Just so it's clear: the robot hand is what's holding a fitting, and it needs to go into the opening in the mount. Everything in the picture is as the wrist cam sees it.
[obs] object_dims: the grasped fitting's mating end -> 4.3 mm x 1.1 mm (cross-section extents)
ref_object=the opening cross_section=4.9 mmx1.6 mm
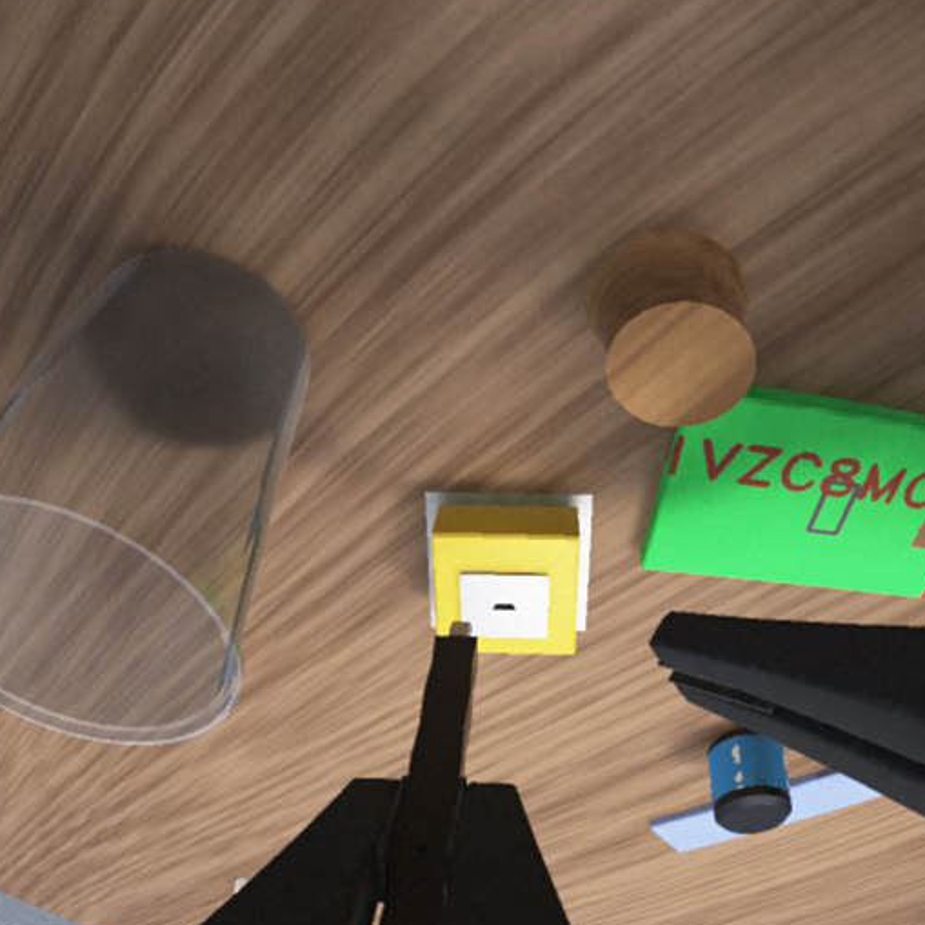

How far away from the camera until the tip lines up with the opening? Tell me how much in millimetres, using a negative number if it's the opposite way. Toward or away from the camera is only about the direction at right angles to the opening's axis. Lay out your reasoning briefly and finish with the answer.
Tip at (461, 623), opening at (504, 607)
Gap along the axis ≈ 19.2 mm
Pushed straight in, it lands at (469, 574)
Its miss has a component of 27.9 px toward the camera
Scale that way ≈ 4.21 px/mm
Offset = 27.9 / 4.21 = 6.6 mm
Answer: 6.6
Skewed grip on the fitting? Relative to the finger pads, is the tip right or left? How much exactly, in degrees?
0 degrees
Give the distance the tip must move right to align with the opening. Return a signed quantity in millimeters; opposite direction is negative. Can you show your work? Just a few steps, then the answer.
Tip at (461, 623), opening at (504, 607)
Gap along the axis ≈ 19.2 mm
Pushed straight in, it lands at (469, 574)
Its miss has a component of 38.6 px left
Scale that way ≈ 4.84 px/mm
Offset = 38.6 / 4.84 = 8.0 mm
Answer: 8.0
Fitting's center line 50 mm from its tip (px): (431, 811)
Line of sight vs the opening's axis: 30 degrees
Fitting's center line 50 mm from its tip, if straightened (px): (431, 811)
